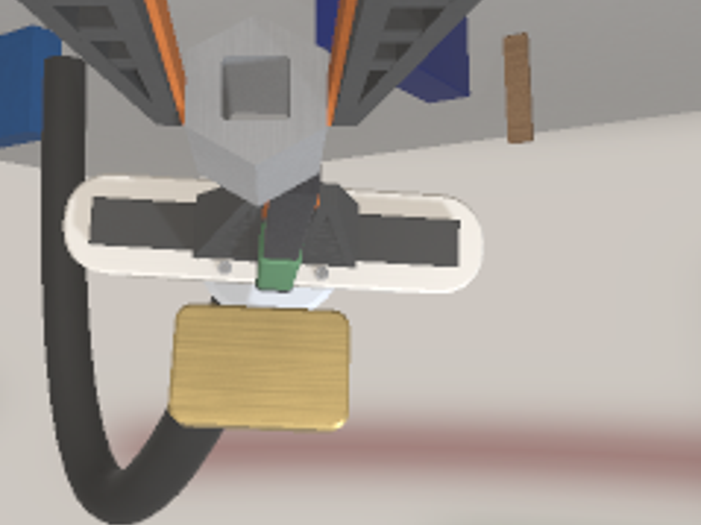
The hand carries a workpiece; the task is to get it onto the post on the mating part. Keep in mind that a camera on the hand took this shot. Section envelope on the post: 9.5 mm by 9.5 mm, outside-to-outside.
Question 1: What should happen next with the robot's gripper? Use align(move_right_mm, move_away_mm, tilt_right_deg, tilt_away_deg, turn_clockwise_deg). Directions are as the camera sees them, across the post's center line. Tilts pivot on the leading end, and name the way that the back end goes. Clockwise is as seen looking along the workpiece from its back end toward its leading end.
align(7.6, 2.6, 2, 1, 3)
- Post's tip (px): [296, 170]
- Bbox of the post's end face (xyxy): [271, 146, 321, 195]
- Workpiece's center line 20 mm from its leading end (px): [256, 94]
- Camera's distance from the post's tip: 15.8 cm
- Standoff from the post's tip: 21.0 mm
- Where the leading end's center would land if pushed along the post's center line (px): [256, 178]
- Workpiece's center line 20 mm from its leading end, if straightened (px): [261, 93]
